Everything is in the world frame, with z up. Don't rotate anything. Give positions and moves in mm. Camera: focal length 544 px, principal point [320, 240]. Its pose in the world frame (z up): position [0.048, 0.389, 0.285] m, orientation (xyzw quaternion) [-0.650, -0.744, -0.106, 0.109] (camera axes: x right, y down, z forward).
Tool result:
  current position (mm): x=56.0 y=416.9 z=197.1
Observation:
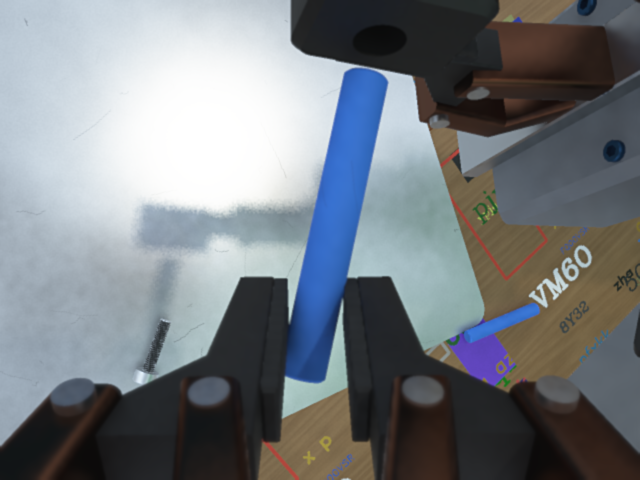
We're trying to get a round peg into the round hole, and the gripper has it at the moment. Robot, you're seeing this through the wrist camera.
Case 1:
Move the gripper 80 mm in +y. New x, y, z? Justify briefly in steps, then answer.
Now at x=56.0 y=416.9 z=197.1
Move by x=0.0 y=80.0 z=0.0
x: 56.0 + 0.0 = 56.0
y: 416.9 + 80.0 = 496.9
z: 197.1 + 0.0 = 197.1
Answer: x=56.0 y=496.9 z=197.1
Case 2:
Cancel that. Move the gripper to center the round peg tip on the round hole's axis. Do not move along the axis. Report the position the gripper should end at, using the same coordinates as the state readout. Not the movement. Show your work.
Now at x=56.0 y=416.9 z=197.1
Move by x=-1.2 y=0.2 z=4.9
x: 56.0 - 1.2 = 54.8
y: 416.9 + 0.2 = 417.1
z: 197.1 + 4.9 = 202.0
Answer: x=54.8 y=417.1 z=202.0
